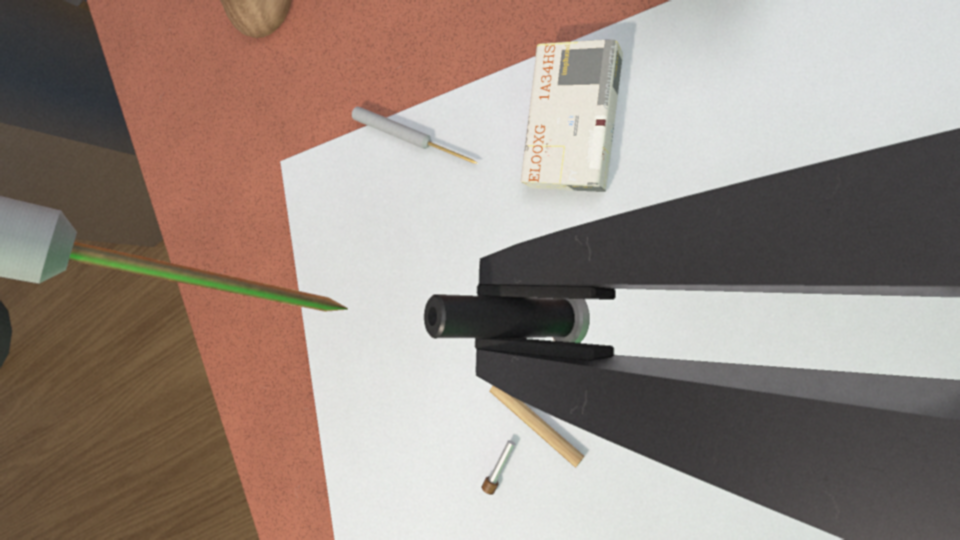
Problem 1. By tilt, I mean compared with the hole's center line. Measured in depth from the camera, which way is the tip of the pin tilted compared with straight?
Away from the camera

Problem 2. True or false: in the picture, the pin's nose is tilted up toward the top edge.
False

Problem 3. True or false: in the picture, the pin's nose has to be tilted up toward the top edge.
True

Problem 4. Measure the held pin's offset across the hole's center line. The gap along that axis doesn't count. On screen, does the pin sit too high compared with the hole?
Yes

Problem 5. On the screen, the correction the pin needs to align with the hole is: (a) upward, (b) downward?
(b) downward

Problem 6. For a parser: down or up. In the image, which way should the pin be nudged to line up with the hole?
down

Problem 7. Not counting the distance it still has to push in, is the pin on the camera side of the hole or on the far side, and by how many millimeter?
On the far side, 6.6 mm.
